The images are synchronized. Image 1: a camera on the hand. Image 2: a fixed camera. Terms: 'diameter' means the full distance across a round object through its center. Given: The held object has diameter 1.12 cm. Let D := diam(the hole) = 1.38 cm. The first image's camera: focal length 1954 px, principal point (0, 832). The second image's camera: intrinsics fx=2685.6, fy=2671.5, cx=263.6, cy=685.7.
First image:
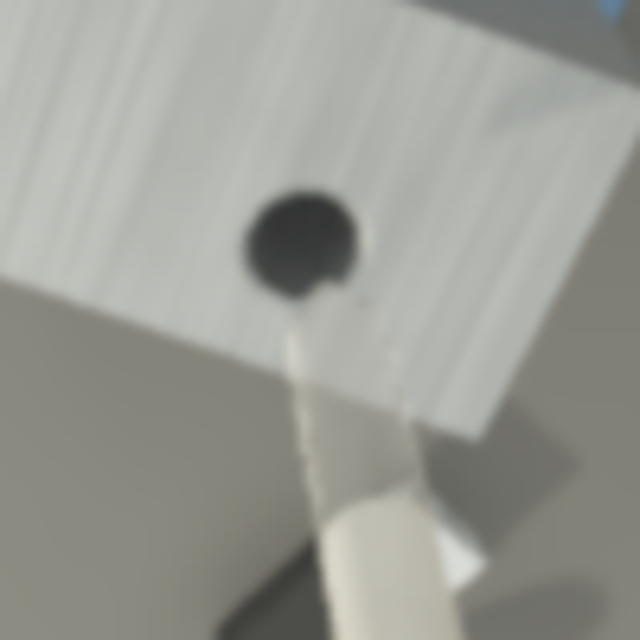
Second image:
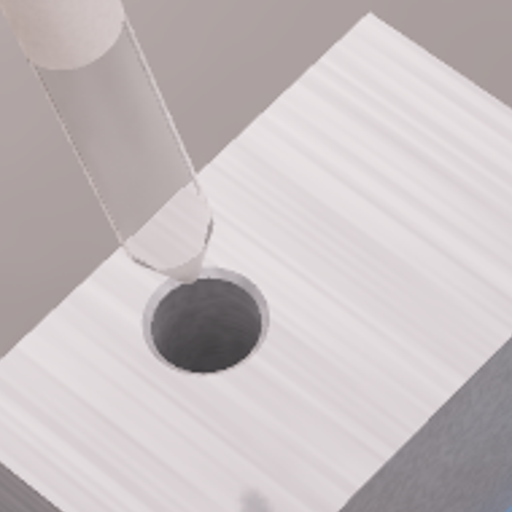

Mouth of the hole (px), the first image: (305, 250)
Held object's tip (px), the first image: (326, 292)
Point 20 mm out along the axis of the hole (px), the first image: (313, 314)
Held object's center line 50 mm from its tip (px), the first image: (381, 554)
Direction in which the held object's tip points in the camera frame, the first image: [0.01, -0.71, 0.70]
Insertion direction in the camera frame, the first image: [0.08, -0.60, 0.79]
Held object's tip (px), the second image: (188, 274)
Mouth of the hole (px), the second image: (205, 321)
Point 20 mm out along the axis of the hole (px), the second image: (190, 230)
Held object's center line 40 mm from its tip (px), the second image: (93, 73)
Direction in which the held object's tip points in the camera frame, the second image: [0.22, 0.39, 0.89]
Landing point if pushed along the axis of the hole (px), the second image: (198, 332)
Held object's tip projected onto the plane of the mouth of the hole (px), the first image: (320, 251)

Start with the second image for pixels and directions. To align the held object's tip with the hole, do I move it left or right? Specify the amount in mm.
Right, 1.1 mm

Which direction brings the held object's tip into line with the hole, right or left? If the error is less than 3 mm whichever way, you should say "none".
none

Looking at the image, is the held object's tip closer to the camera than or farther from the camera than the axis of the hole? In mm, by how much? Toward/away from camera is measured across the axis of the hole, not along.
Closer, 1.5 mm

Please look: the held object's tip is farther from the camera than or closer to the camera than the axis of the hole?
Closer

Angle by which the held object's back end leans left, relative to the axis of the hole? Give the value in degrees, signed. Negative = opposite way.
9

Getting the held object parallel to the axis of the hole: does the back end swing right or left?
Right

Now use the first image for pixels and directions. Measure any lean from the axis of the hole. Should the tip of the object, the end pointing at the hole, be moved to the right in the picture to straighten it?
Yes

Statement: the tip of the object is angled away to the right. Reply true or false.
false

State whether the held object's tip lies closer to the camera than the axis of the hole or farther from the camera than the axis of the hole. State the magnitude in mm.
Farther, 0.5 mm
